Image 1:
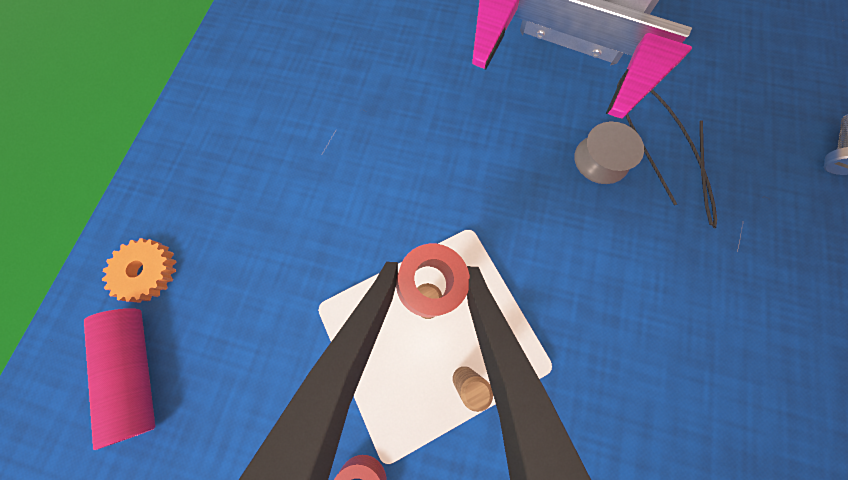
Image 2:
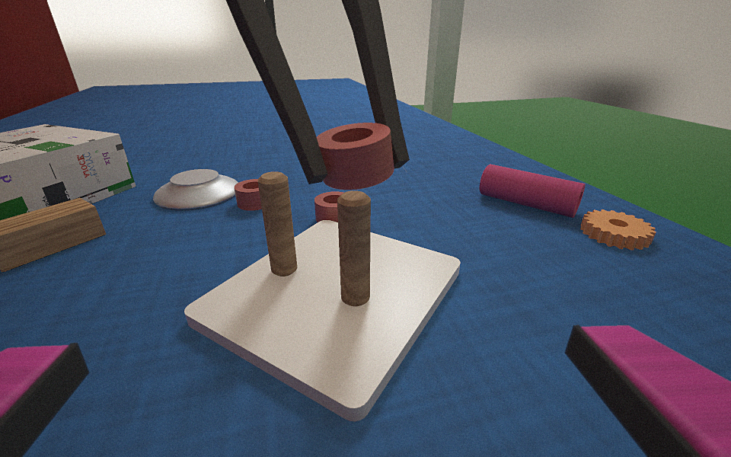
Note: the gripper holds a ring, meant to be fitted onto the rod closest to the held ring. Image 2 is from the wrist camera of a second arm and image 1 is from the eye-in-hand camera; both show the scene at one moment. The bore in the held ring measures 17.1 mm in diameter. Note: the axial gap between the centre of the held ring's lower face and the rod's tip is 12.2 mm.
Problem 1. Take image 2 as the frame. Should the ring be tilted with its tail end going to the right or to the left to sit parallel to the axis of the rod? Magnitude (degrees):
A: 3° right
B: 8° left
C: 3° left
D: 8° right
D
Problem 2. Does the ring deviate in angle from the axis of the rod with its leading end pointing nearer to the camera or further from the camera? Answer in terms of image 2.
further
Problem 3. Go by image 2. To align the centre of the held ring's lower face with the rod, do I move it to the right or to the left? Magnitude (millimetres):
2 mm left
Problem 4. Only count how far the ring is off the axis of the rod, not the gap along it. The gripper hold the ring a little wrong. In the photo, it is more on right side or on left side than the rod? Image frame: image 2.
Right side
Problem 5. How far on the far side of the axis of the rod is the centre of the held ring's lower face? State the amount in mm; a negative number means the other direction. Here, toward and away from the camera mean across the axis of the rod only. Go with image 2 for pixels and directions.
-5
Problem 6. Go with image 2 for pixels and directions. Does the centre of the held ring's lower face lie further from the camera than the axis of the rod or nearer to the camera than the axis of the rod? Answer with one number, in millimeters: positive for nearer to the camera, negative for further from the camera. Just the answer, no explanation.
5
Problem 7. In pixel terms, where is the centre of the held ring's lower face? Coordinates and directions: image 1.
x=428, y=284
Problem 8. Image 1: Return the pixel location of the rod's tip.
x=427, y=297
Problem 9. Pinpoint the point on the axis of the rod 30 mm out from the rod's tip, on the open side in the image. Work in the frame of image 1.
x=427, y=289
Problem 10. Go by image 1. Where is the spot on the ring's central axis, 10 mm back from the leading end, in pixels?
x=431, y=281
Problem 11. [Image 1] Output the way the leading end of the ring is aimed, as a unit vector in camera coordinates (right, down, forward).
[-0.13, 0.26, 0.96]
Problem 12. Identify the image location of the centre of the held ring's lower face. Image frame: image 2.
x=358, y=173
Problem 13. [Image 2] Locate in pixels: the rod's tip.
x=353, y=195
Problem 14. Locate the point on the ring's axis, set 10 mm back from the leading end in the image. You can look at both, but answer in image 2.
x=354, y=151
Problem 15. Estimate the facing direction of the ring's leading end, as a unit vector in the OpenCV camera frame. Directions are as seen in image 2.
[0.13, 0.84, 0.53]
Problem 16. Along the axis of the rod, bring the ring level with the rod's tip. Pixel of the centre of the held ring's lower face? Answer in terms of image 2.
x=358, y=199
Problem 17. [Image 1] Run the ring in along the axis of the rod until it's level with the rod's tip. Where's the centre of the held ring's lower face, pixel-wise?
x=428, y=287
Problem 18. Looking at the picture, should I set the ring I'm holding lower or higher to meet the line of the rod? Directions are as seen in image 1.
lower
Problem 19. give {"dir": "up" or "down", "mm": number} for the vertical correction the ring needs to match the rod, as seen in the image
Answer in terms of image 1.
{"dir": "down", "mm": 5}
